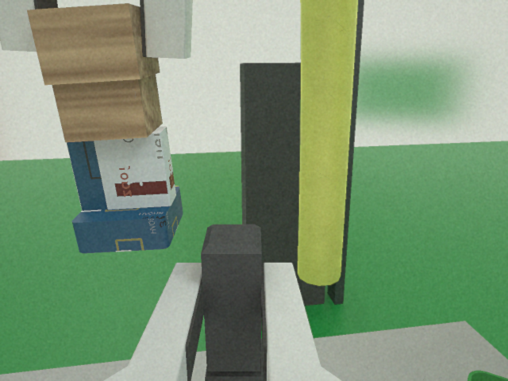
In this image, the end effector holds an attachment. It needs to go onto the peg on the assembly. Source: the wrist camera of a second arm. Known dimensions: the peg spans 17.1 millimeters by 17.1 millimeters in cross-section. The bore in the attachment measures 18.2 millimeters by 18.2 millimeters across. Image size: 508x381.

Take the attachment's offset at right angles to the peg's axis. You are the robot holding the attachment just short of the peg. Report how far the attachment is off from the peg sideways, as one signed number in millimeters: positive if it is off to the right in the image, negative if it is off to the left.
-28.3 mm

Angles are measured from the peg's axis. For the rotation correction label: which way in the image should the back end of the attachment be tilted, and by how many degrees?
Right, 3°

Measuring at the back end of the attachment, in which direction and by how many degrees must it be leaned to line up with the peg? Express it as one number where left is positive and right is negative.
-3°
